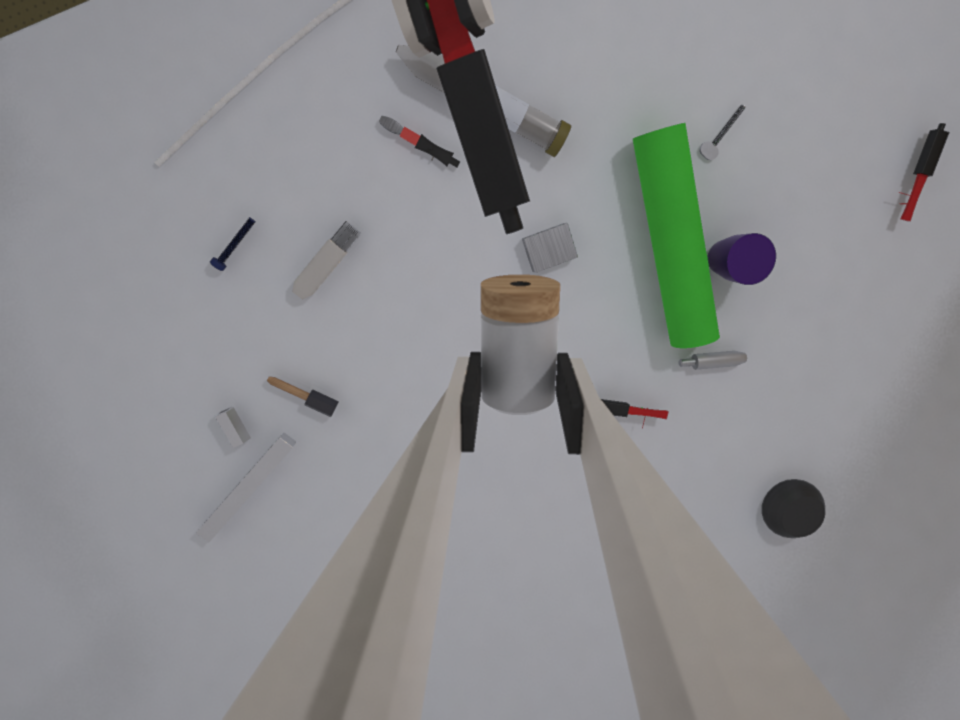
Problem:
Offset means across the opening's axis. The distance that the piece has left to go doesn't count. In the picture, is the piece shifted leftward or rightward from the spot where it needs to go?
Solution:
It's shifted leftward.

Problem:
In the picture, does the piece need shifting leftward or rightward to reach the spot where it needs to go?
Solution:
It needs shifting rightward.

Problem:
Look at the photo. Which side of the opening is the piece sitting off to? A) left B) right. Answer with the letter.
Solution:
A

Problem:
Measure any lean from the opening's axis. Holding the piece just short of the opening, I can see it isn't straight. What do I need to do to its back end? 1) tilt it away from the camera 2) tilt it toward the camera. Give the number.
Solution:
2

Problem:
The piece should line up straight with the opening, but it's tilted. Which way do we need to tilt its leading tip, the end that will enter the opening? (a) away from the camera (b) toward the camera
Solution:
a

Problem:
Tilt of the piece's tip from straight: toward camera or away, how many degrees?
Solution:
Toward, 4°

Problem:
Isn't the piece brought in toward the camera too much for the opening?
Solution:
No

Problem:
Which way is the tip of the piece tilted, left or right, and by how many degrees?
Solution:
Right, 19 degrees
